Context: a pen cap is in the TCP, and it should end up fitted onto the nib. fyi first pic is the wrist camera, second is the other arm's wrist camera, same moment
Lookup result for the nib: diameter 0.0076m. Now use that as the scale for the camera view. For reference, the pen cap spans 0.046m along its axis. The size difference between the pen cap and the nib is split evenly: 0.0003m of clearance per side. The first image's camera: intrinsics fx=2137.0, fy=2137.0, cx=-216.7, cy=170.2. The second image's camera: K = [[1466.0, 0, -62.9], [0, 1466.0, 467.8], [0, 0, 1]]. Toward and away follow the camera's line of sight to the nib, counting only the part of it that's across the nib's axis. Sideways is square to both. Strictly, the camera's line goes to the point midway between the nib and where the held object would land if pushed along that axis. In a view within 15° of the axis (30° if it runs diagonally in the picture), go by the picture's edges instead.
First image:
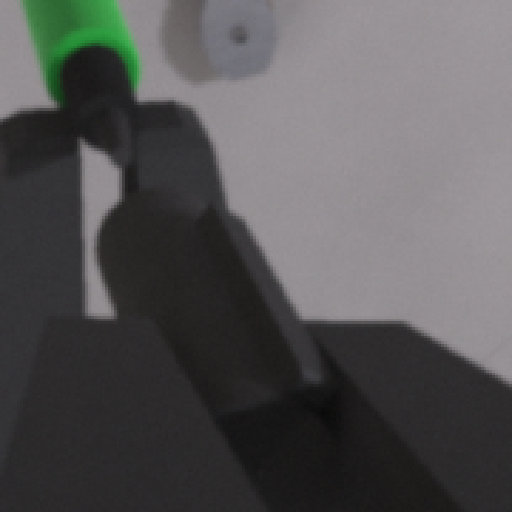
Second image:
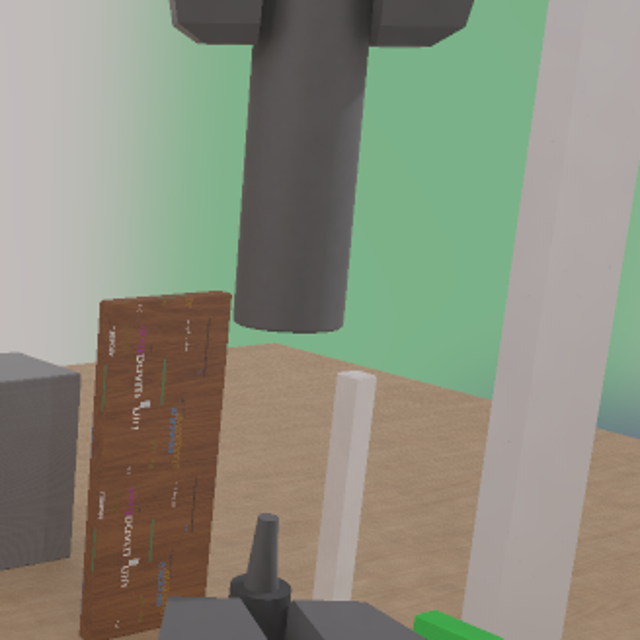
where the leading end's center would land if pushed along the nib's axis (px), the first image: (122, 145)
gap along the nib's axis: 21.9 mm
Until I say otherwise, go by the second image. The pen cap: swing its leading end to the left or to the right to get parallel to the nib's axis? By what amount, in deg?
1° left
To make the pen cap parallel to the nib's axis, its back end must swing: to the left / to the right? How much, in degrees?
1° right
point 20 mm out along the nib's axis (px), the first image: (152, 248)
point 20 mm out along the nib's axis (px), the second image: (286, 345)
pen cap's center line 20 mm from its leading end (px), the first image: (195, 331)
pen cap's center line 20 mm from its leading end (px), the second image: (303, 132)
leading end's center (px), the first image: (157, 245)
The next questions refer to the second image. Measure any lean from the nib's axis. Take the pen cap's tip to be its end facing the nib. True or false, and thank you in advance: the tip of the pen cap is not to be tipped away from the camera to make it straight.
False
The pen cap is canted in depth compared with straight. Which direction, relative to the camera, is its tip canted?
Toward the camera
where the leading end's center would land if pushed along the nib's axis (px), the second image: (267, 512)
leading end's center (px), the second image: (287, 324)
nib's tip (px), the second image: (268, 517)
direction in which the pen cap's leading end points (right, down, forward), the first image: [0.01, -0.32, 0.95]
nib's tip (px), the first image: (121, 157)
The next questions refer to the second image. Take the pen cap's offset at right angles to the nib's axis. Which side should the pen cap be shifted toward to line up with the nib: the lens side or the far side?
the lens side
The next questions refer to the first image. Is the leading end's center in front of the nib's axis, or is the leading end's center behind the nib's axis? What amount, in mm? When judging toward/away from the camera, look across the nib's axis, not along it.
1.3 mm in front
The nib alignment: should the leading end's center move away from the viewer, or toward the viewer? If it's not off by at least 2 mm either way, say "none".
none
